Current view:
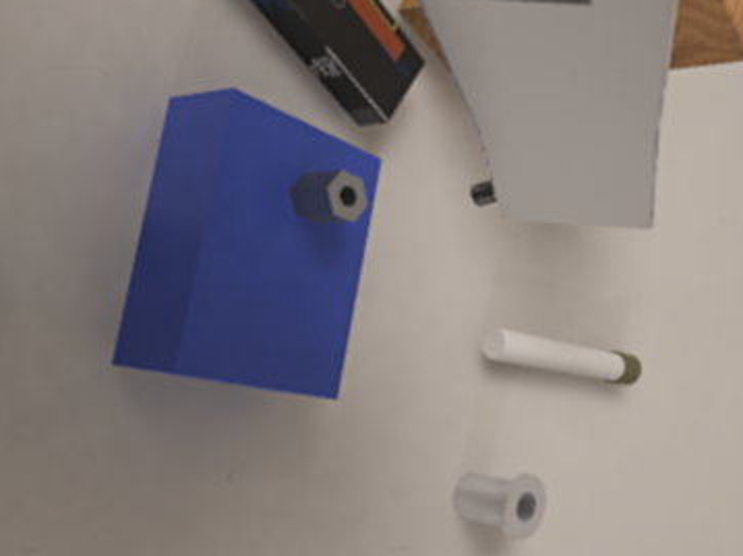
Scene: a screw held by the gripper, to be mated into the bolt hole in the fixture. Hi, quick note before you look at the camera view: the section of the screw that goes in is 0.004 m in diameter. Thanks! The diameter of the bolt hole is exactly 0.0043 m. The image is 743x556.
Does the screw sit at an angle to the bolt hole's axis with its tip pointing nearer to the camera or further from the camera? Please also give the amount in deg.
Unclear from this view: somewhere between 29 degrees nearer and 6 degrees further. A closer look or another angle would help.

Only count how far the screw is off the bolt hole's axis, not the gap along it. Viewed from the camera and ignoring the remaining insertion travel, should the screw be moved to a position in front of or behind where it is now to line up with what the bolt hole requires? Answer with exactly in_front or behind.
behind

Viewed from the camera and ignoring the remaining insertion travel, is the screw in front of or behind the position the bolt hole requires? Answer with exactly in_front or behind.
in_front

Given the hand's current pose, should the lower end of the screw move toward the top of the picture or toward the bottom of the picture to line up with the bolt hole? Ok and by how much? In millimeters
0.8 mm up

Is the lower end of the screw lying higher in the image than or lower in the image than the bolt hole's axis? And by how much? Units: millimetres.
0.8 mm lower
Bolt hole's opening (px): (348, 196)
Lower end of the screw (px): (476, 195)
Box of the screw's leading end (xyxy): [469, 184, 484, 206]
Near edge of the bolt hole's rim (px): (339, 196)
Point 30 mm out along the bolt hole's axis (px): (461, 191)
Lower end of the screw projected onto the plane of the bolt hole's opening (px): (323, 201)
